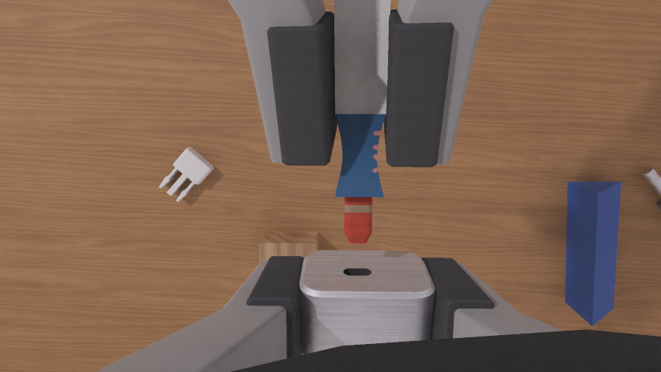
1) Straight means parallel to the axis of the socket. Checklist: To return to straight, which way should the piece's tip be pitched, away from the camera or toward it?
The tip should be pitched 11° away from the camera.
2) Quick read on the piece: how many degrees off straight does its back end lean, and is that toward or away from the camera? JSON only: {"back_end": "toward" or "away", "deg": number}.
{"back_end": "away", "deg": 11}
